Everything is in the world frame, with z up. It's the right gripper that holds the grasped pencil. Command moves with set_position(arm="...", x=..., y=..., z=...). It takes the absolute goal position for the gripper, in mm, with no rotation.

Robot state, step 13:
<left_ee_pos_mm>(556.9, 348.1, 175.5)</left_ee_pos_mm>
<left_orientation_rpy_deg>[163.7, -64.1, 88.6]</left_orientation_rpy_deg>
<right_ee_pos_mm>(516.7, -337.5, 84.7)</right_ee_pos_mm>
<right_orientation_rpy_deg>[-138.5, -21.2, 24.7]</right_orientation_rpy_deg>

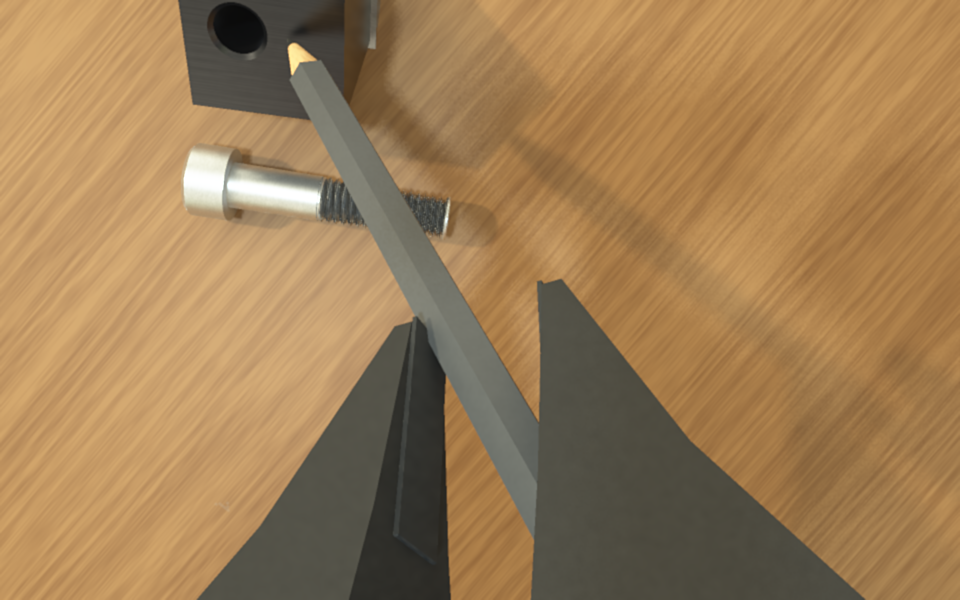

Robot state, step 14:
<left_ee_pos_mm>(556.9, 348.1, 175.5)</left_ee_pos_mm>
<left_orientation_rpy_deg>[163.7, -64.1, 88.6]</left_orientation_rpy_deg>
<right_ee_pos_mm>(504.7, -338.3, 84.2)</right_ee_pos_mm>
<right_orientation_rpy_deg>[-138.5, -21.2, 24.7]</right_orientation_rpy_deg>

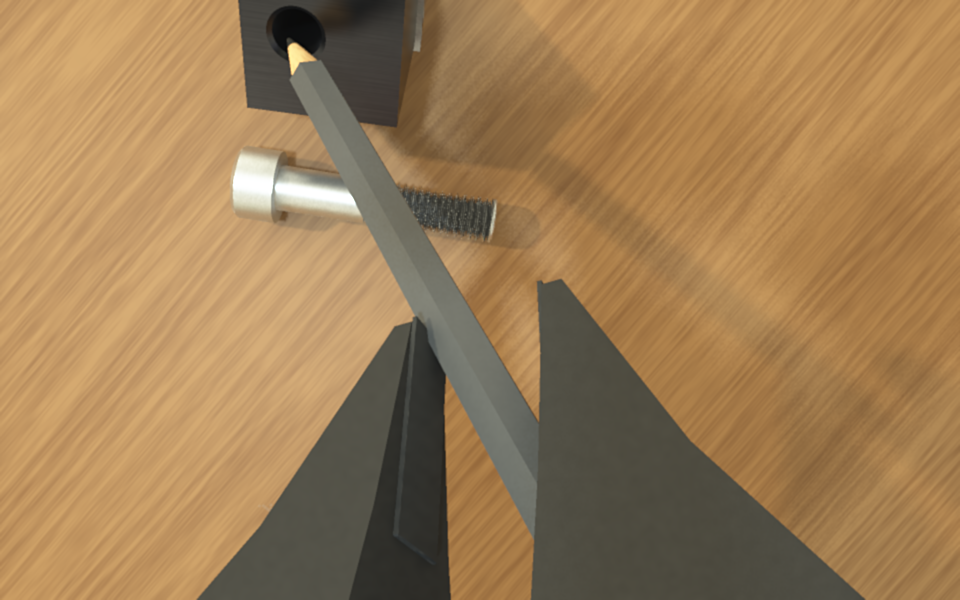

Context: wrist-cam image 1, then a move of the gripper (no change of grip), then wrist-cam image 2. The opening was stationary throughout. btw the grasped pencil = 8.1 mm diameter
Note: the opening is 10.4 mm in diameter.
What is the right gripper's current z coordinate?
84.2
